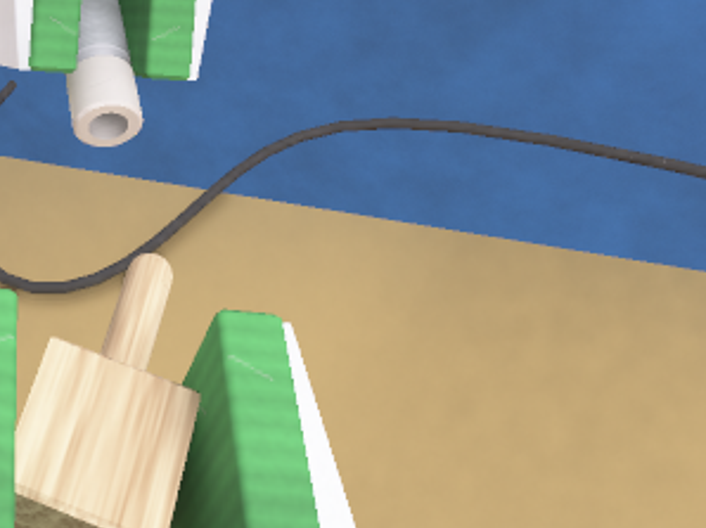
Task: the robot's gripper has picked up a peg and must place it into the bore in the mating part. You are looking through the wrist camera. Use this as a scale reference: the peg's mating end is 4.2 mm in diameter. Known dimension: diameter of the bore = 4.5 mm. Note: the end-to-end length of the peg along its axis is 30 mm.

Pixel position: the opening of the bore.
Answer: [108, 126]
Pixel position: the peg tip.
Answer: [154, 259]
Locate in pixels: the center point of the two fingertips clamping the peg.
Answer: [91, 369]
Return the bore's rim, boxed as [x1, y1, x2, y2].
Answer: [88, 112, 128, 139]
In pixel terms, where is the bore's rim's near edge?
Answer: [105, 113]
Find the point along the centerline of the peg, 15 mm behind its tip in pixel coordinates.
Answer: [114, 391]
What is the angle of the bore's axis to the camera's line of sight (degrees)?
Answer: 49°
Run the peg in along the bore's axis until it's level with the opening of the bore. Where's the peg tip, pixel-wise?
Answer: [121, 89]
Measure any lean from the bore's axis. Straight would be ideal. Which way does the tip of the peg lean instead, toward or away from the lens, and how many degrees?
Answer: Away from the lens, 9°
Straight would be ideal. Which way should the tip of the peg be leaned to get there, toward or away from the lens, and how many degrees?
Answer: Toward the lens, 9°
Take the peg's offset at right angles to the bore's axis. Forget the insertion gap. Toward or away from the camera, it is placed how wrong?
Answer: Too much toward the camera
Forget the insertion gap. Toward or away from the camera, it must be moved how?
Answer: Away from the camera
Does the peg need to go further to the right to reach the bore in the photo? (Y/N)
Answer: N
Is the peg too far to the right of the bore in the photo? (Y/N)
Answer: Y
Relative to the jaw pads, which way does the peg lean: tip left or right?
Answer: right
